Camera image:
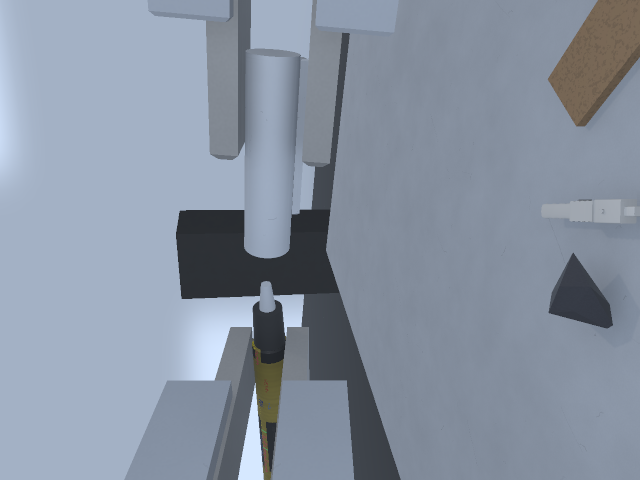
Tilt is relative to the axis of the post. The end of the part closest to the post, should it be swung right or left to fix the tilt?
It should be swung right.

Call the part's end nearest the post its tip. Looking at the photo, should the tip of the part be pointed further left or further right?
It should be pointed further right.

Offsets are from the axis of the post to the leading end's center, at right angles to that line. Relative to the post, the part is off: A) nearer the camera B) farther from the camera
B

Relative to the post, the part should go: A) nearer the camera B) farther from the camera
A

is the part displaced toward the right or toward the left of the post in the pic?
toward the right
